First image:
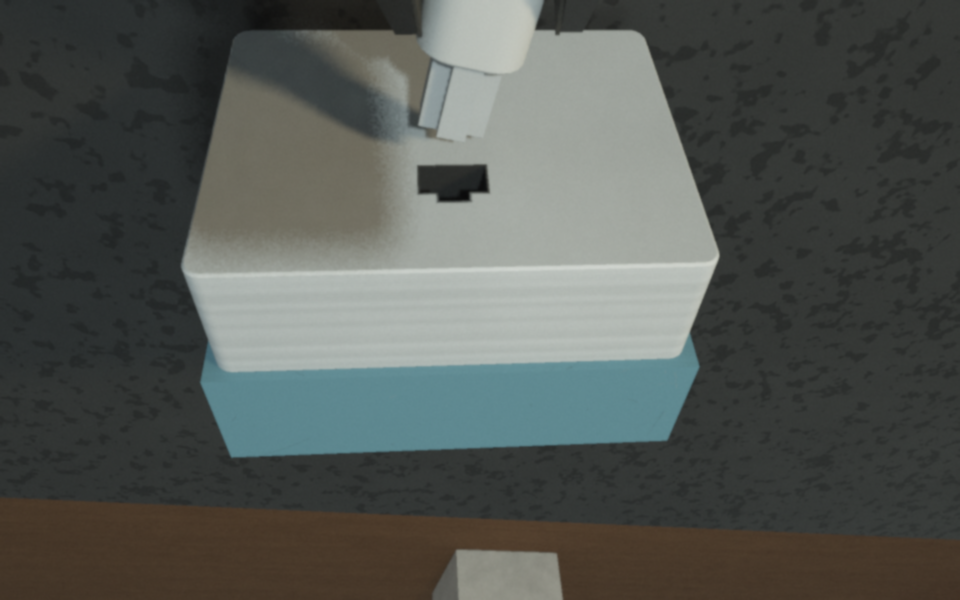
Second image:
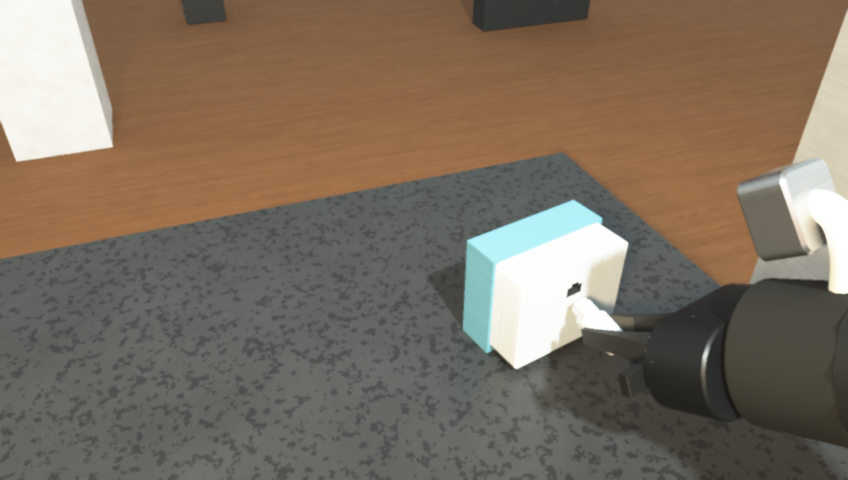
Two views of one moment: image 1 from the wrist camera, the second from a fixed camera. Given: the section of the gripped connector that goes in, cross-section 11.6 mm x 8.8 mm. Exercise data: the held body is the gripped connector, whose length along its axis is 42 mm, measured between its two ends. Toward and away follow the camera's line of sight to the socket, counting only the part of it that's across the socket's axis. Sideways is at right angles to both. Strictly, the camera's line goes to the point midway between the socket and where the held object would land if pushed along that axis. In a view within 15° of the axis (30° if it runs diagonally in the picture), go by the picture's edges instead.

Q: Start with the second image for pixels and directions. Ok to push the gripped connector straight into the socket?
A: Not yet. Swing the gripped connector's back end 8.4 deg up in the image and 7.8 deg away from the camera, pivoting on its tip. Twist it 3.8 deg counterclockwise, as seen from its back end. Shift the gripped connector 5 mm up in the image and 5 mm towards the camera. Then slide it straight in.
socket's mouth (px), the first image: (453, 179)
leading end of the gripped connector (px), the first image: (451, 121)
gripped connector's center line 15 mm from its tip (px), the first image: (469, 49)
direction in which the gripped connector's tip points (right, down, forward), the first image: [-0.24, 0.63, 0.74]
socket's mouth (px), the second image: (574, 290)
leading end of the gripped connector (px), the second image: (580, 304)
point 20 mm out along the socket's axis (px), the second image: (596, 307)
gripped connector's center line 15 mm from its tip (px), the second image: (593, 319)
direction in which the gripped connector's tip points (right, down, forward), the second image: [-0.36, -0.54, 0.76]
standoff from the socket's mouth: 7 mm
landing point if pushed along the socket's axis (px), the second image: (572, 298)
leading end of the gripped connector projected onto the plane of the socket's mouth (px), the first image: (450, 152)
